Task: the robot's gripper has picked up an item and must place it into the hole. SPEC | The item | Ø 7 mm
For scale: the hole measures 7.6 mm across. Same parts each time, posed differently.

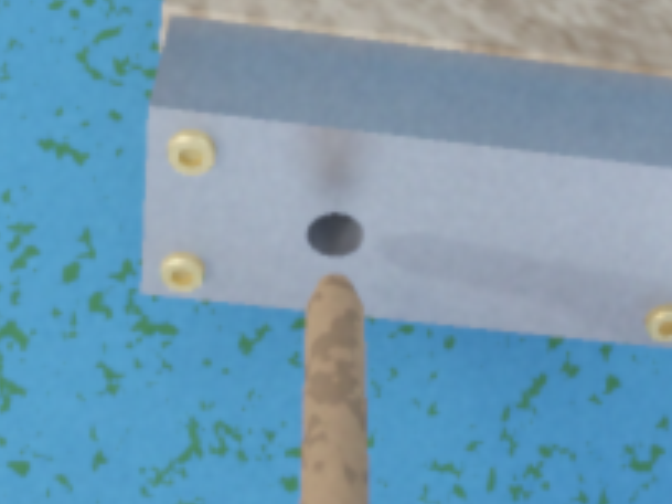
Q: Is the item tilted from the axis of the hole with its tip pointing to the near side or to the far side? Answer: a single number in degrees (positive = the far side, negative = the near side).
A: 0

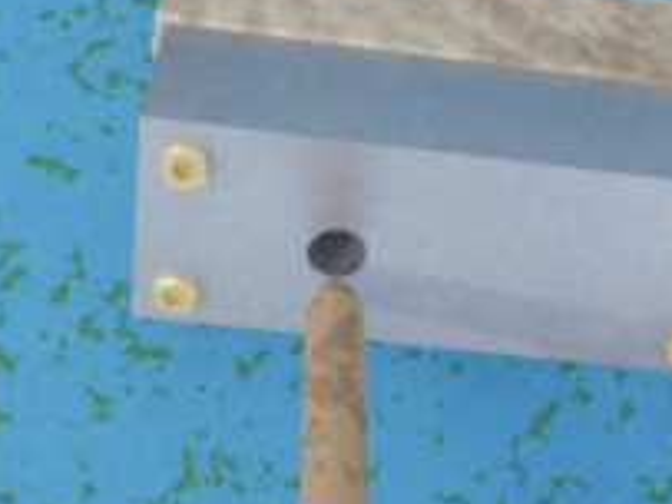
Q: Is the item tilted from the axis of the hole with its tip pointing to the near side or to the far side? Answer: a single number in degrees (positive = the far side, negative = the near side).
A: 0
